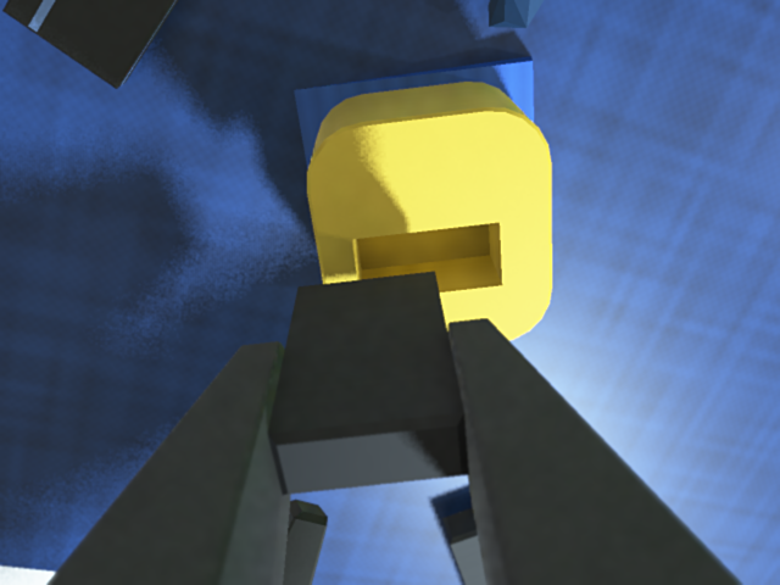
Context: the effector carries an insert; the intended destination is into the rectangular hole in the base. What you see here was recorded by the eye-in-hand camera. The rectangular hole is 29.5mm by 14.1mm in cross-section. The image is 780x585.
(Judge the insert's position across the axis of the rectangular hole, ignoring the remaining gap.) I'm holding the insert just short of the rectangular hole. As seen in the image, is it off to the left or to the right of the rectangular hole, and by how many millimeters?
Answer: To the left, 12 mm

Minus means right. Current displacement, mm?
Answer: 12 mm

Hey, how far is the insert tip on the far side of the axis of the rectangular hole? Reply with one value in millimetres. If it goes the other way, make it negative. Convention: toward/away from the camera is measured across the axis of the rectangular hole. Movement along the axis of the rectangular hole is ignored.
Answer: +4

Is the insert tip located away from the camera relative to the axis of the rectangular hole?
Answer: yes

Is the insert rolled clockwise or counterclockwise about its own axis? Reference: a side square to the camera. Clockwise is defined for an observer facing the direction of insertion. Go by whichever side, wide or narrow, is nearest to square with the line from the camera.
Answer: counterclockwise

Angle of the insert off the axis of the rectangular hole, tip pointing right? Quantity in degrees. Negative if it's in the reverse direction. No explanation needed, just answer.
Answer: 0

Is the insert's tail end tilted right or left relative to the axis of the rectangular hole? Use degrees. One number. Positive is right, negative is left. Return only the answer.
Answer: 0

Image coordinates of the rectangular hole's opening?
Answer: [428, 263]

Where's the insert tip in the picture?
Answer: [369, 301]

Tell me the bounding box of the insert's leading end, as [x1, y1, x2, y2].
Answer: [305, 274, 432, 326]

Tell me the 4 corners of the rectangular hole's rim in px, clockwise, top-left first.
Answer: [351, 239], [499, 222], [502, 285], [360, 301]

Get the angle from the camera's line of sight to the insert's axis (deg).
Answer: 27

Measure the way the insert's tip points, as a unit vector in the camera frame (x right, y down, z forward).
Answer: [-0.03, -0.45, 0.89]

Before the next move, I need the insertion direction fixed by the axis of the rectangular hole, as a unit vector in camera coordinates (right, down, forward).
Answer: [-0.03, -0.45, 0.89]

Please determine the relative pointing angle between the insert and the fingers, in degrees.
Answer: 3

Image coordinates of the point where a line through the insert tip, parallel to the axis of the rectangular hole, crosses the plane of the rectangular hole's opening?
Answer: [369, 285]
